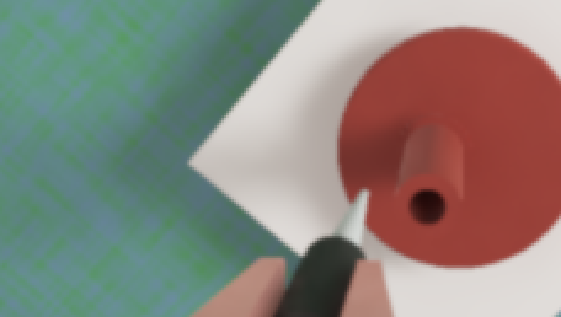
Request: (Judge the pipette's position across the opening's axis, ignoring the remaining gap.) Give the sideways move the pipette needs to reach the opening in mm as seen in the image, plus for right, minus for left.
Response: +13.4 mm

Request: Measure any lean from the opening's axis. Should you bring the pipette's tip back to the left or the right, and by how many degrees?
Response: The left, 2°

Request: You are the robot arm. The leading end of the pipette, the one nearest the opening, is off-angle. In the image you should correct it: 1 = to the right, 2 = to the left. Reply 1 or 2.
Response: 2

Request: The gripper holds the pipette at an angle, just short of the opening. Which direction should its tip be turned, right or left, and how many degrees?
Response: Left, 2 degrees
